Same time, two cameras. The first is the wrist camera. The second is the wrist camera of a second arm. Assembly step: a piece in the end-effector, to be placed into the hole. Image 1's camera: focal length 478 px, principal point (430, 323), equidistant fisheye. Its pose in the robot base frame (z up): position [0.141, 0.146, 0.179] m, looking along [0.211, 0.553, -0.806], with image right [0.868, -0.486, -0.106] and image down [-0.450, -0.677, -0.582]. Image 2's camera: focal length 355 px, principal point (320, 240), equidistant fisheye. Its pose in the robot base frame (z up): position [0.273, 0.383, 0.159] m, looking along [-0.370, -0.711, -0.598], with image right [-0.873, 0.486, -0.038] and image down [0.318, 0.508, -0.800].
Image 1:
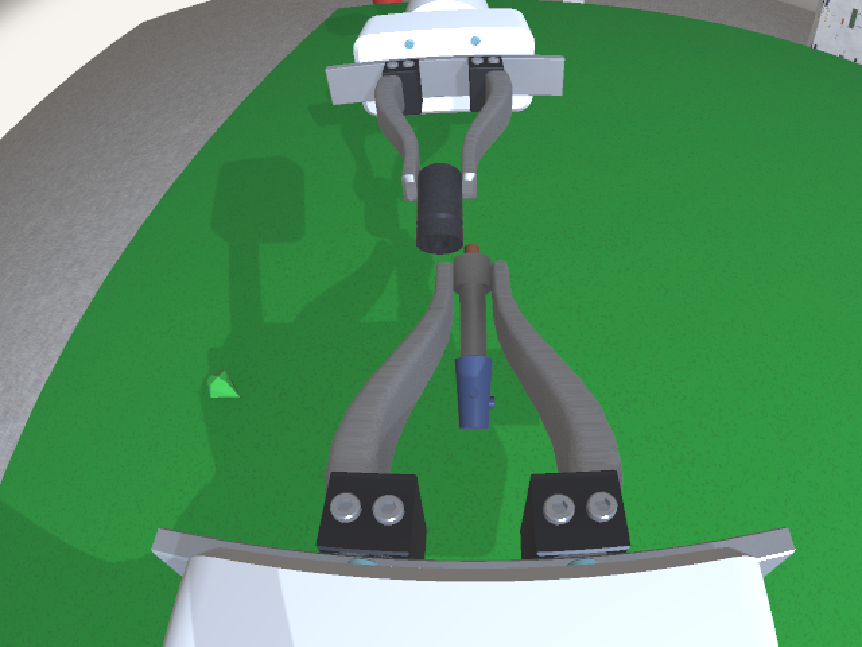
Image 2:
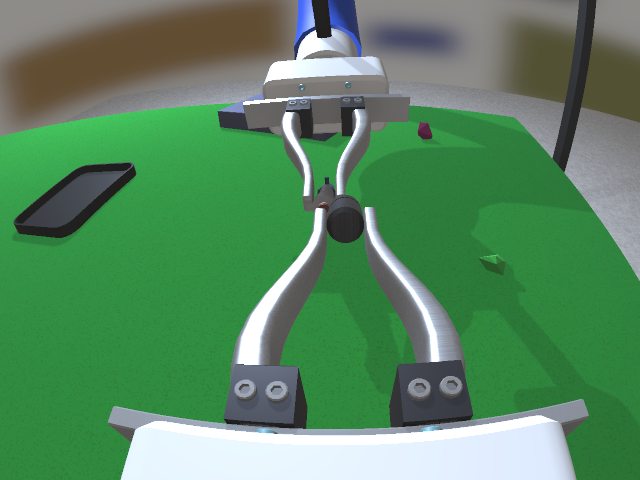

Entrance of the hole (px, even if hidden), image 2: (344, 210)
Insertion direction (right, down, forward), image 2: [-0.06, 0.30, -0.95]

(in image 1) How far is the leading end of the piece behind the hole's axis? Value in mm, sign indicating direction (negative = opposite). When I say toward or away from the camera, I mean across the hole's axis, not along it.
-1.1

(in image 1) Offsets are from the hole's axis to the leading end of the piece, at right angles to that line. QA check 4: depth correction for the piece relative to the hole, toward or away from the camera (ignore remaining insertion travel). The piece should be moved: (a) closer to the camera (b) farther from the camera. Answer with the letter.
b
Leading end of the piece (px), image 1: (471, 247)
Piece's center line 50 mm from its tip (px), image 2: (327, 192)
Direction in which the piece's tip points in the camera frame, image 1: [0.01, -0.96, 0.28]
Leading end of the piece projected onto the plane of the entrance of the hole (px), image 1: (471, 242)
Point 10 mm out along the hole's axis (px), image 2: (344, 206)
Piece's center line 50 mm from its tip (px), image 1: (473, 393)

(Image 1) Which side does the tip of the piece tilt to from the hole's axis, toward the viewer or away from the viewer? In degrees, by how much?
0 deg
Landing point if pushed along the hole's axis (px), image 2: (323, 209)
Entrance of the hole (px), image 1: (439, 244)
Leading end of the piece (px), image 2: (323, 209)

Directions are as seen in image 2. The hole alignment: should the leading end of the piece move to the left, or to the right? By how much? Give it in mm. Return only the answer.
Right, 11.0 mm

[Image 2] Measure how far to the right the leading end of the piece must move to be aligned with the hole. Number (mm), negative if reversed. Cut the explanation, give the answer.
11.0
